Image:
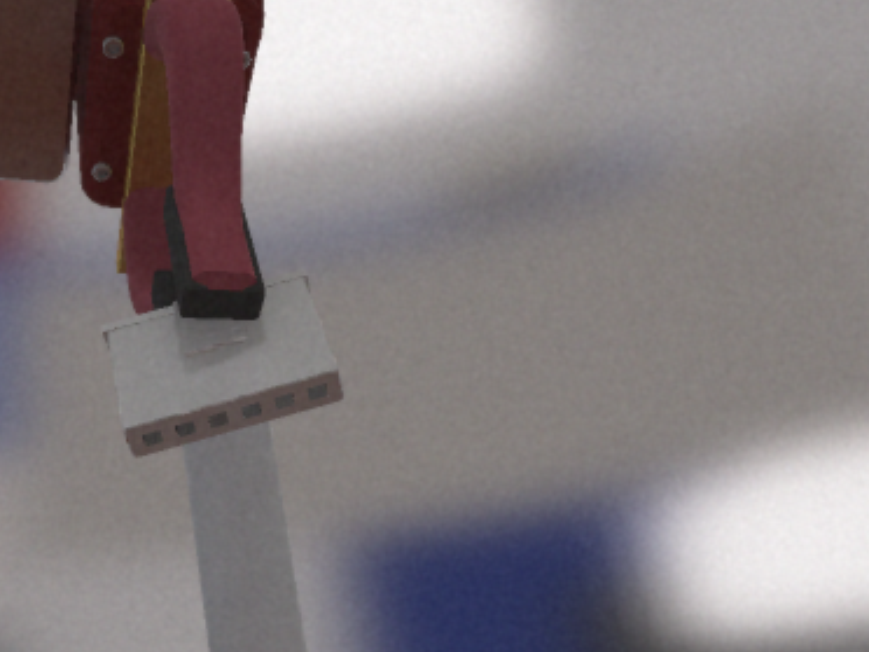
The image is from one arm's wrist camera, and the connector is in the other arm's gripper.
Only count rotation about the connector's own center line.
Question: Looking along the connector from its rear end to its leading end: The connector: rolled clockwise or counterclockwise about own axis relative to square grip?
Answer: clockwise
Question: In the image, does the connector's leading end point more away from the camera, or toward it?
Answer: toward
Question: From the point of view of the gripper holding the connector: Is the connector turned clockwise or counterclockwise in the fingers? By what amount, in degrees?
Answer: clockwise, 21°
